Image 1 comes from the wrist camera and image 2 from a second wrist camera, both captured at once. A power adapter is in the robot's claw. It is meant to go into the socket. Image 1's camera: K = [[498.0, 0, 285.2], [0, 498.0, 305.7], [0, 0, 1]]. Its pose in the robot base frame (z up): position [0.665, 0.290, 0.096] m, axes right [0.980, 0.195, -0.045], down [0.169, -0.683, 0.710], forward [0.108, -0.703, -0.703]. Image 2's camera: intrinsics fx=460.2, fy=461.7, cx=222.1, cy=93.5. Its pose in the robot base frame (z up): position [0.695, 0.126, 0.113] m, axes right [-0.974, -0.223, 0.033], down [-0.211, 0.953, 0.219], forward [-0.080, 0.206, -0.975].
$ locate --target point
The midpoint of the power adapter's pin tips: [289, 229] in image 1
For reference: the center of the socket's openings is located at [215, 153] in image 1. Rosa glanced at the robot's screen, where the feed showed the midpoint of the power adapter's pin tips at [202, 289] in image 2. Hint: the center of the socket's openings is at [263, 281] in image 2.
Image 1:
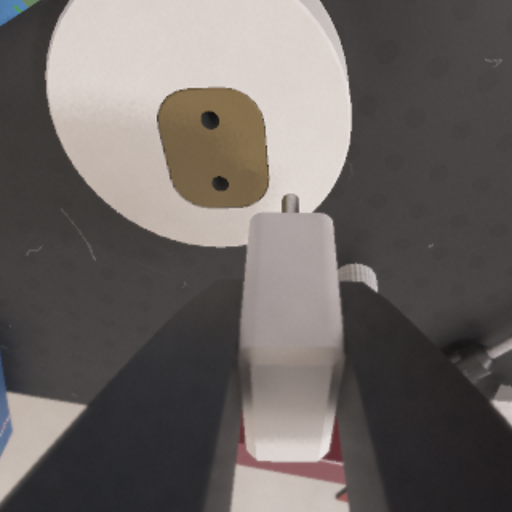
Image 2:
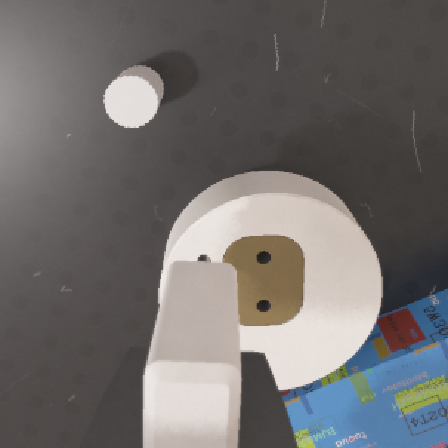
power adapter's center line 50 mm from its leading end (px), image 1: [289, 393]
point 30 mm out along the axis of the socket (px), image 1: [196, 217]
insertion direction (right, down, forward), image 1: [0.04, -0.71, 0.70]
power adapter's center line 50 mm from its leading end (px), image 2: [191, 439]
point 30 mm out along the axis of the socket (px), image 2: [275, 346]
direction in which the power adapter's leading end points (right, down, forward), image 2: [0.00, -0.17, 0.99]
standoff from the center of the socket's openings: 19.2 mm
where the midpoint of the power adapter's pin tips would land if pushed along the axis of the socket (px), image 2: [203, 253]
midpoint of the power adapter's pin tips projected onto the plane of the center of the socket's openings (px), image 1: [292, 189]

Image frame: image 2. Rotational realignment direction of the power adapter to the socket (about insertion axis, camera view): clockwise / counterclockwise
counterclockwise

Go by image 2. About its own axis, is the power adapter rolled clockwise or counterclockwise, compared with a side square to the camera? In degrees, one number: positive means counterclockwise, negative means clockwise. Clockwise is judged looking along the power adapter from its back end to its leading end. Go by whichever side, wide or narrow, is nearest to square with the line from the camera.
2

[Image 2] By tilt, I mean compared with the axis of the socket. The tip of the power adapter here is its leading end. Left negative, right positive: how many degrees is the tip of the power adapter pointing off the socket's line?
2°

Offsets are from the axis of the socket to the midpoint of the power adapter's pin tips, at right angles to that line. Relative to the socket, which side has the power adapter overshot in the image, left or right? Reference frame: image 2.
Left

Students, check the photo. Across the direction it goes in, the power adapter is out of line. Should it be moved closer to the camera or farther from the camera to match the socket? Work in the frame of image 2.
Farther

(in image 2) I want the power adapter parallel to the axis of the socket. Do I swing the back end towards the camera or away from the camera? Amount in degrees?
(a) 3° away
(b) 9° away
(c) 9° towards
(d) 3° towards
a

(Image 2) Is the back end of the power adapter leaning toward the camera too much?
Yes

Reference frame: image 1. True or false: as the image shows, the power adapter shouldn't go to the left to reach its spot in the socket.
False

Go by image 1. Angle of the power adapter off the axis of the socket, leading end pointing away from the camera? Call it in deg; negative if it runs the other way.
-2

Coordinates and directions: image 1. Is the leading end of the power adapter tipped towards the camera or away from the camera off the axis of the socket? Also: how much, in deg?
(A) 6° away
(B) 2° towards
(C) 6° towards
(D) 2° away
B
